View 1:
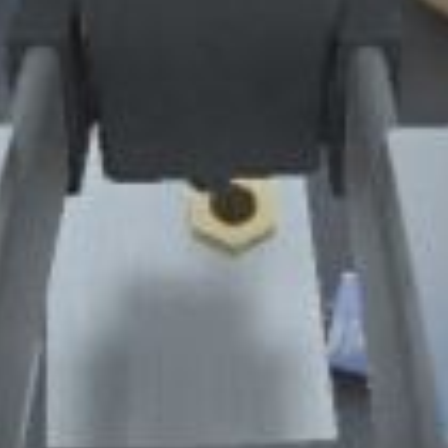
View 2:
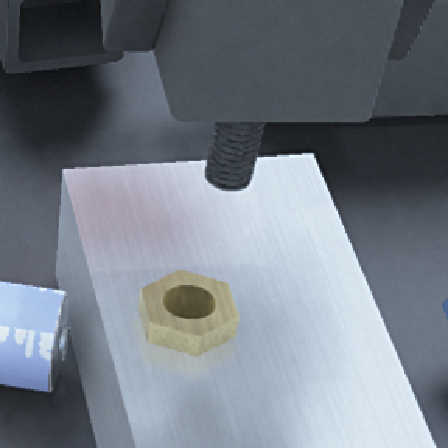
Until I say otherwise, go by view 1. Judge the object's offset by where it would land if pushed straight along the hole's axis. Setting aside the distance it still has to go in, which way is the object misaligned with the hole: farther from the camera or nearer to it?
Nearer
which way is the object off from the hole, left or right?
left
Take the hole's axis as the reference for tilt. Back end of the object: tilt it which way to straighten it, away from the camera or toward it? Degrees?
Toward the camera, 2°
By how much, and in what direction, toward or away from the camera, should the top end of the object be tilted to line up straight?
2° toward the camera
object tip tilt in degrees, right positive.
3
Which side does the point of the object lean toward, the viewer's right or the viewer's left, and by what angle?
The viewer's right, 3°
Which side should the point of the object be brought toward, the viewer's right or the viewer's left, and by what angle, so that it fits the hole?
The viewer's left, 3°
